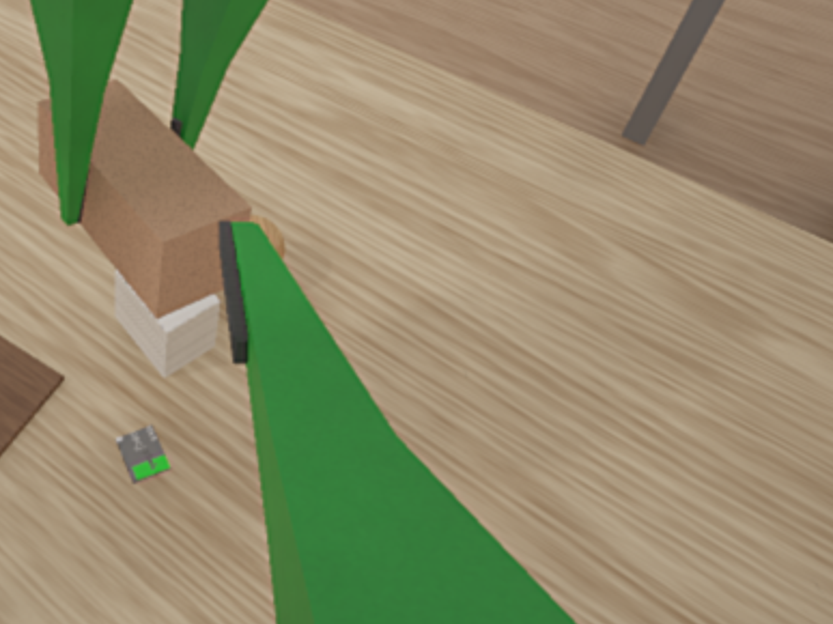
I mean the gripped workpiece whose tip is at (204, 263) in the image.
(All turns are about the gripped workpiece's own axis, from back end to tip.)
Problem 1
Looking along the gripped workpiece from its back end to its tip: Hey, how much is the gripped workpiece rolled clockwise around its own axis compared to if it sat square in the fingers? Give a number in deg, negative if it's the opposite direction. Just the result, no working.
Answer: 8

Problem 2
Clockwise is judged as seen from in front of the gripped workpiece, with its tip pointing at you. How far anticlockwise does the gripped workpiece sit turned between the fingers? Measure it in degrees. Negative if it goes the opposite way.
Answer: 8

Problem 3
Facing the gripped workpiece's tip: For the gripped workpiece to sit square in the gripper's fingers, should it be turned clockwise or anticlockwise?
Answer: clockwise
